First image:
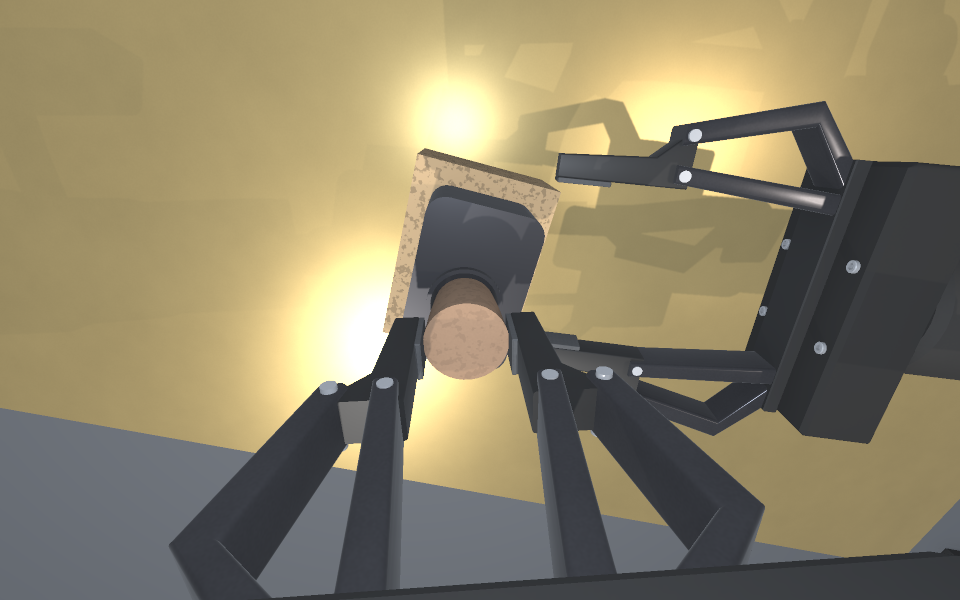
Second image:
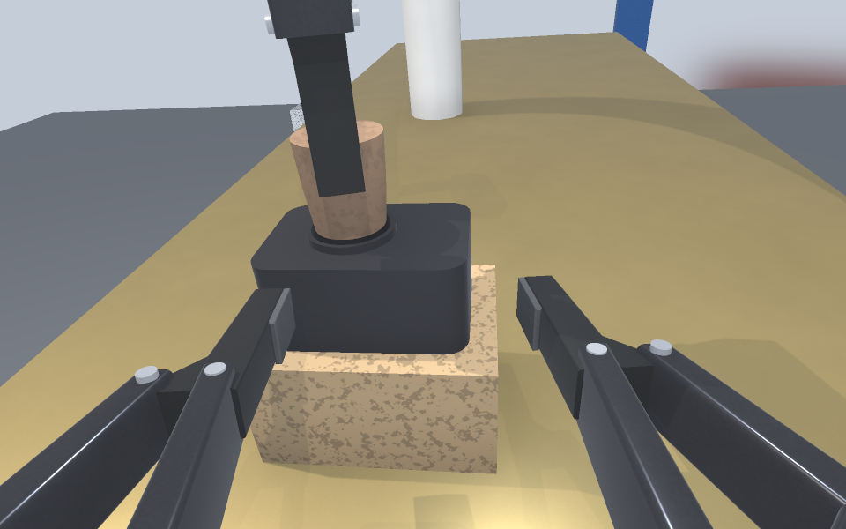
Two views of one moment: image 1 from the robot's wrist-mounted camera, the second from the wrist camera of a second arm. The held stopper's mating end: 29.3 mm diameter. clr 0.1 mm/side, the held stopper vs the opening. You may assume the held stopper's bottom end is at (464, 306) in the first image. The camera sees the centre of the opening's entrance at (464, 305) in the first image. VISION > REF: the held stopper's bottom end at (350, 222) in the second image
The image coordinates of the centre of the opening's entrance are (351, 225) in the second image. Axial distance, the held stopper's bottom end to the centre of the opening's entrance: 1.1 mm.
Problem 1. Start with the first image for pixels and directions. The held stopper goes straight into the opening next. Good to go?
Yes. It's lined up and straight, so slide it straight in.
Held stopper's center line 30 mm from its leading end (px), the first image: (466, 338)
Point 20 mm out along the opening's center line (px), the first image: (465, 325)
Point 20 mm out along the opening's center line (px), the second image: (343, 173)
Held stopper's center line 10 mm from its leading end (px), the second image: (347, 197)
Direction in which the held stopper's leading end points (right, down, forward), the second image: [0.07, 0.85, 0.52]
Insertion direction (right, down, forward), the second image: [0.07, 0.85, 0.52]
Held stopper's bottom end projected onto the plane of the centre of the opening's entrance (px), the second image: (351, 225)
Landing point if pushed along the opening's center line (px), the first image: (464, 305)
